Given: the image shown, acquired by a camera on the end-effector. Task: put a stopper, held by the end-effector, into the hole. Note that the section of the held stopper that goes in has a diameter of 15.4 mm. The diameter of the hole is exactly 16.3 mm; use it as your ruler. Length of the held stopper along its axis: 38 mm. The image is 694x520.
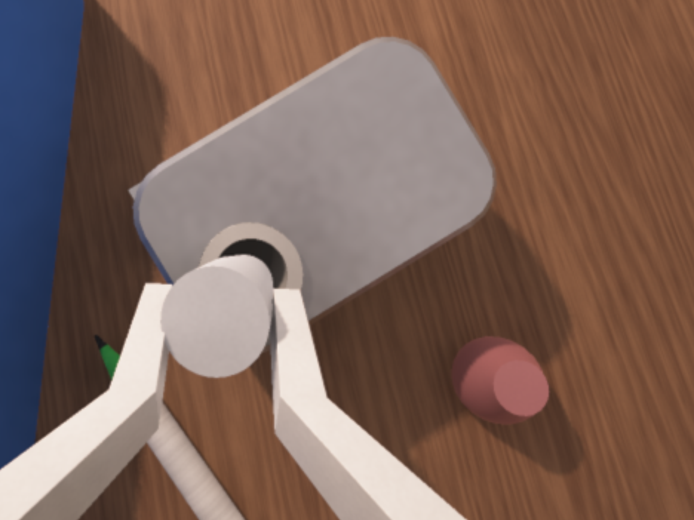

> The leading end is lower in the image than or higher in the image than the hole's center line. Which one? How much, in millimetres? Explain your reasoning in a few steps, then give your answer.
Leading end at (244, 283), hole at (250, 275)
Gap along the axis ≈ 2.3 mm
Pushed straight in, it lands at (243, 281)
Its miss has a component of 6.4 px toward the bottom of the picture
Scale that way ≈ 4.56 px/mm
Offset = 6.4 / 4.56 = 1.4 mm
=> 1.4 mm lower
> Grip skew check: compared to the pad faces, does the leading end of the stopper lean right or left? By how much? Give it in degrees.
8 degrees right
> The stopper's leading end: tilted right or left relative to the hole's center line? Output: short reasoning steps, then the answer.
Leading end at (244, 283)
30 mm back along its center line: (222, 310)
If it were straight, that would be at (250, 314)
The difference has a component of 28.1 px left
At about 6.17 px/mm, that's 28.1 / 6.17 = 4.6 mm
Its back end leans asin(4.6 / 30) = 9° that way, so its leading end points right
=> right
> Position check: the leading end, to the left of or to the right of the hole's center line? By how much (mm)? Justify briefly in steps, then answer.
Leading end at (244, 283), hole at (250, 275)
Gap along the axis ≈ 2.3 mm
Pushed straight in, it lands at (243, 281)
Its miss has a component of 6.9 px left
Scale that way ≈ 4.55 px/mm
Offset = 6.9 / 4.55 = 1.5 mm
=> 1.5 mm left
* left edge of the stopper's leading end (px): (216, 283)
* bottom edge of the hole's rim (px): (250, 312)
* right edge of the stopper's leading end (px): (272, 284)
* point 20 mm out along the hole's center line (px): (255, 291)
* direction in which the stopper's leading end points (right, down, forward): [0.13, 0.03, 0.99]
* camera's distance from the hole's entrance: 12.4 cm
